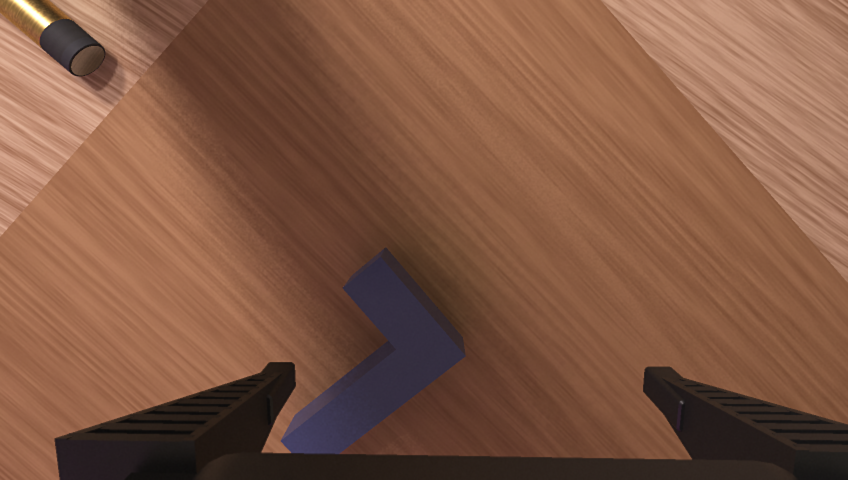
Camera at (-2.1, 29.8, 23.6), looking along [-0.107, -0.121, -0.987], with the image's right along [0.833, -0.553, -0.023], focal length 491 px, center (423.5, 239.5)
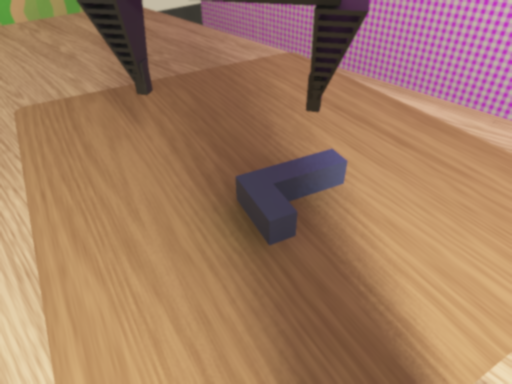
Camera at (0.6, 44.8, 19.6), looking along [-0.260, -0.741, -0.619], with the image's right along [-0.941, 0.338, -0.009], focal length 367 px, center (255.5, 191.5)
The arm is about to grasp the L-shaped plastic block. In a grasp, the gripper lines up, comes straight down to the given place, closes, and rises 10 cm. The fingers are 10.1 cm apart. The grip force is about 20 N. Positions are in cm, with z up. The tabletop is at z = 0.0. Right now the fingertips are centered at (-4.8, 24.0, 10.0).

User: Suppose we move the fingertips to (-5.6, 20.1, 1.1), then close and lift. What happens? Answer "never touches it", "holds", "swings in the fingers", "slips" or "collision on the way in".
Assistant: collision on the way in
